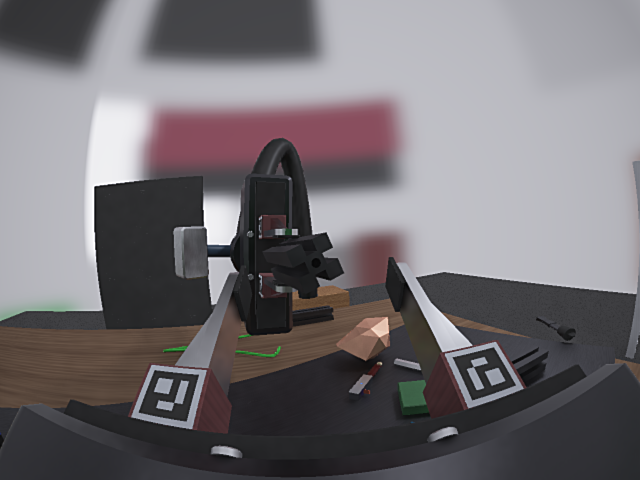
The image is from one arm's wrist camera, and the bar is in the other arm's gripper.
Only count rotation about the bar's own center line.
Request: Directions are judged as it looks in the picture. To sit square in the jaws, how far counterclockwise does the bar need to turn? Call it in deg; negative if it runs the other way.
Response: -25

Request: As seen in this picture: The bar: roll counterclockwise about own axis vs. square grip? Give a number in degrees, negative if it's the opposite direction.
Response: 25

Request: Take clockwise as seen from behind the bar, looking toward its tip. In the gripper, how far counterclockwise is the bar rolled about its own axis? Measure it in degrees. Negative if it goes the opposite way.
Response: -25
